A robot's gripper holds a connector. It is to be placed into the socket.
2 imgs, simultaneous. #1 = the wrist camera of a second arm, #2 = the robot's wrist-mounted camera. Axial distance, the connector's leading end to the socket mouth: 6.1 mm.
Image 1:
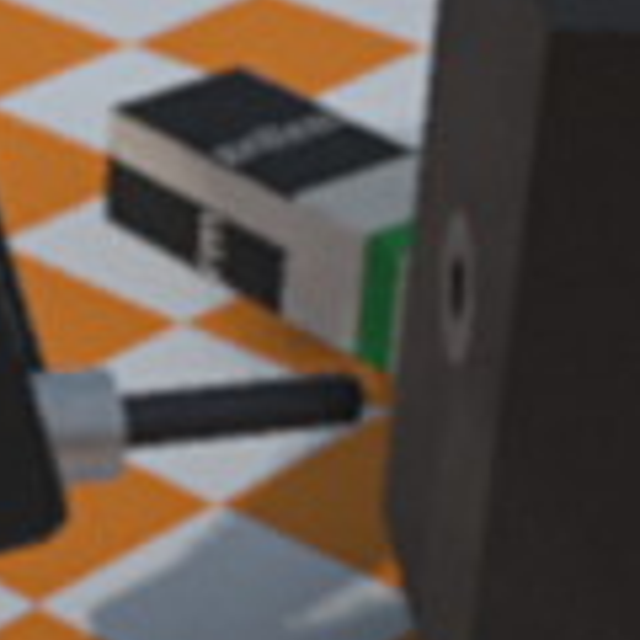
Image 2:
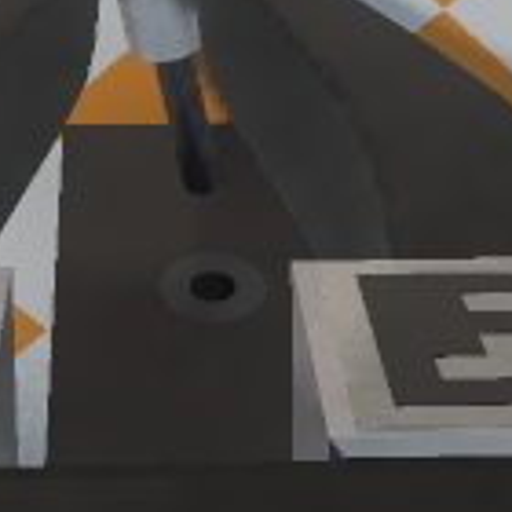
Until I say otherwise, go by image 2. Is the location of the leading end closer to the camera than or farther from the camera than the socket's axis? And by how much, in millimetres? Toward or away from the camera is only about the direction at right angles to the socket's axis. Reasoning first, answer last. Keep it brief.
Image 2: leading end at x=204, y=186, socket at x=212, y=286
Image 1: leading end at x=358, y=397, socket at x=457, y=287
Let g be the gap along the axis, d the offset away from image 2's camera, and s the offset to the right in image 2
s ≈ -0.9 mm
In image 2 it looks 10.1 mm out along the axis: 0.77 g + 0.64 d = 10.1
In image 1 it looks 7.7 mm across the axis (down is positive): 0.87 d - 0.5 s = 7.7
Solving: g = 6.2 mm, d = 8.3 mm
Answer: 8.3 mm farther

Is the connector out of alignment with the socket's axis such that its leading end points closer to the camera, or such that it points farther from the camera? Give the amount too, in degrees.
1 deg closer

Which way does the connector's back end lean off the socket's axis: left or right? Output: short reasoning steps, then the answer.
Leading end at x=204, y=186
20 mm back along its center line: x=164, y=22
If it were straight, that would be at x=204, y=20
The difference has a component of 39.4 px left
At about 10.22 px/mm, that's 39.4 / 10.22 = 3.9 mm
Its back end leans asin(3.9 / 20) = 11° that way, so its leading end points right
Answer: Left
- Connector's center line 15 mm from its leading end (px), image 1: x=151, y=419
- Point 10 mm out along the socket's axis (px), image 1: x=311, y=286
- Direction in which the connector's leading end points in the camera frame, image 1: [0.99, -0.10, 0.13]
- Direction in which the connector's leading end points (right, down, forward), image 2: [0.21, 0.87, 0.44]
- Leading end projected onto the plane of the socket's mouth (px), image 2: x=204, y=234
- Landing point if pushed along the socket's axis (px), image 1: x=446, y=398

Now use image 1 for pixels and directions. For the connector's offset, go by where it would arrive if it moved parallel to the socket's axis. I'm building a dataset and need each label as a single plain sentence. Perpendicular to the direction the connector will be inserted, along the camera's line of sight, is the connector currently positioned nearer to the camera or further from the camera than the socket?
It is positioned further from the camera.

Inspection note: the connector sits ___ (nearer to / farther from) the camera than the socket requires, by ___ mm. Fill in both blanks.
Farther from, 3.6 mm
